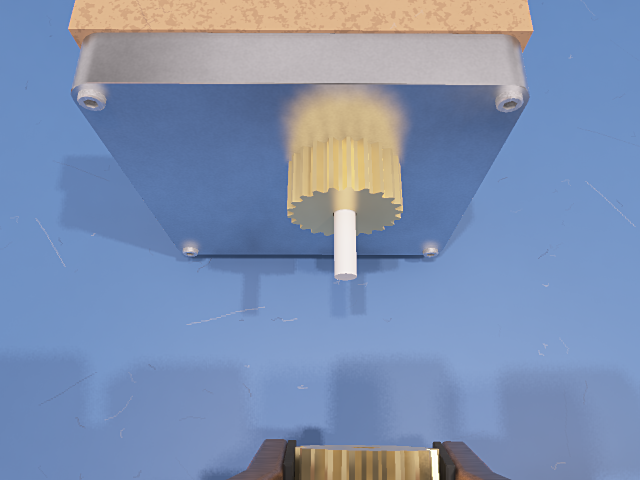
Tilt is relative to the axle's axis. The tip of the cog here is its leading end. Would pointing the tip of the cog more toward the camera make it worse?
Yes

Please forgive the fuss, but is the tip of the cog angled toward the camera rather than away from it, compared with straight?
Yes

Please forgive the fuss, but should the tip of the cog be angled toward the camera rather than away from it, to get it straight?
No

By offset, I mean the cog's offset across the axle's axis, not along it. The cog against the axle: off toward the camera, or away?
toward the camera

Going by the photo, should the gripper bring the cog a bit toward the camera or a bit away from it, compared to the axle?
A bit away from the camera, 4 mm.

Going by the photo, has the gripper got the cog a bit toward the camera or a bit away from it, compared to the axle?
A bit toward the camera, 4 mm.

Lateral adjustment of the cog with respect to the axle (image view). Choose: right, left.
Left

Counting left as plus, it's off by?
-4 mm
